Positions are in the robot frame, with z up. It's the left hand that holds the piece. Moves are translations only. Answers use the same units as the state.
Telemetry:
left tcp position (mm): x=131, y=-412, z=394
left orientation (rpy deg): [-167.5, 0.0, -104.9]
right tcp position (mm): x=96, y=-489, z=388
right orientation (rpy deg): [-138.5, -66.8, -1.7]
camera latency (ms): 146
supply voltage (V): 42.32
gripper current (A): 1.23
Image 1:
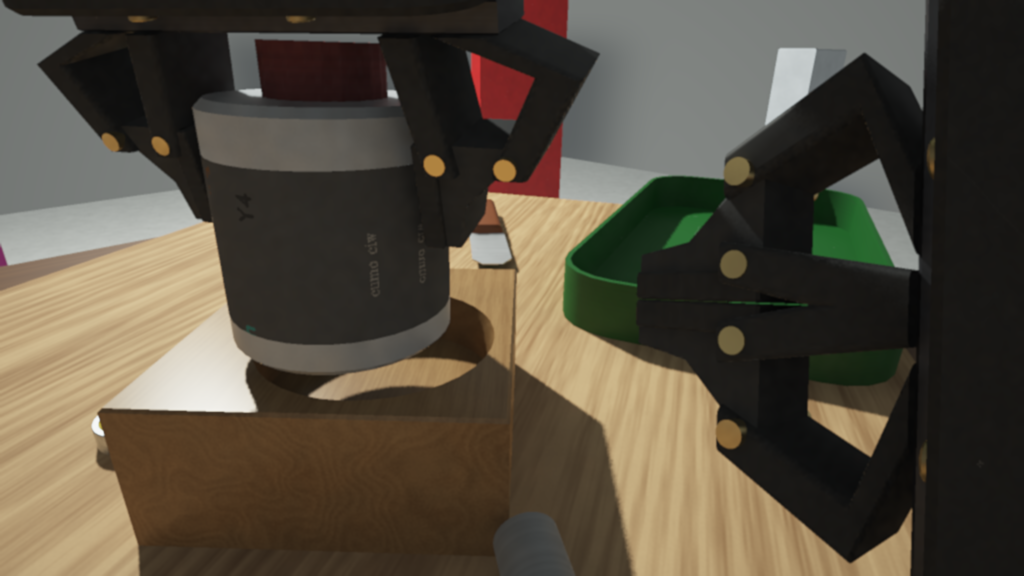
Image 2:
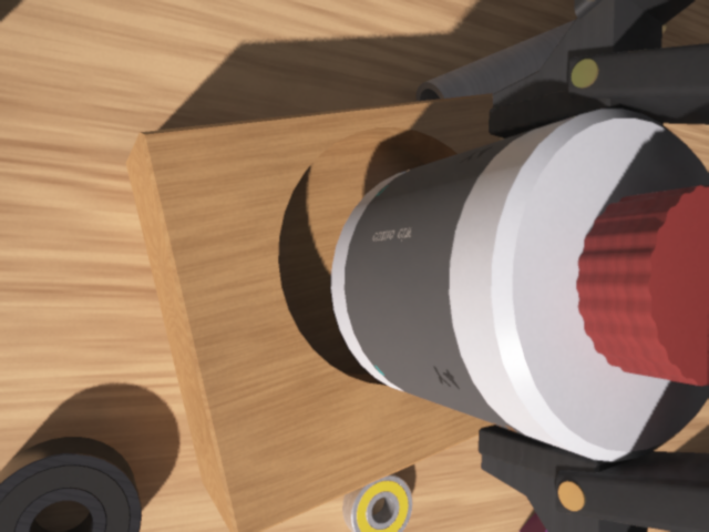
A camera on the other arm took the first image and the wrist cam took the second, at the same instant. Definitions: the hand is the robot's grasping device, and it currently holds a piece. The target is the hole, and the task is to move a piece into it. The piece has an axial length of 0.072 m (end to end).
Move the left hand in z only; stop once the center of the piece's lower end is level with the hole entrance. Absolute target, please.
x=131, y=-412, z=389
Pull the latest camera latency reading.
146 ms
